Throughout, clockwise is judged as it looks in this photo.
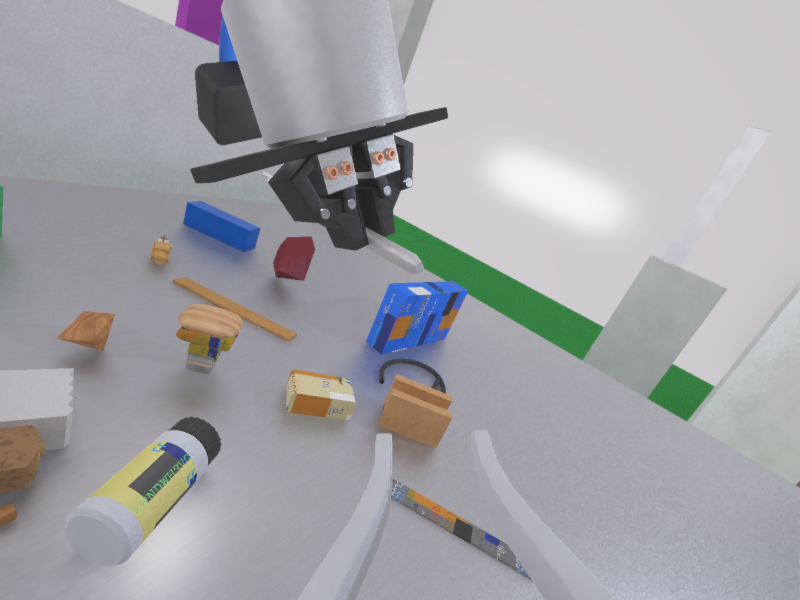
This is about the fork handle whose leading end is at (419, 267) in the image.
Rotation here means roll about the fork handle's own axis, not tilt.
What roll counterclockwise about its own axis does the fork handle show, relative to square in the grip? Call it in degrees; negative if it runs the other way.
+27
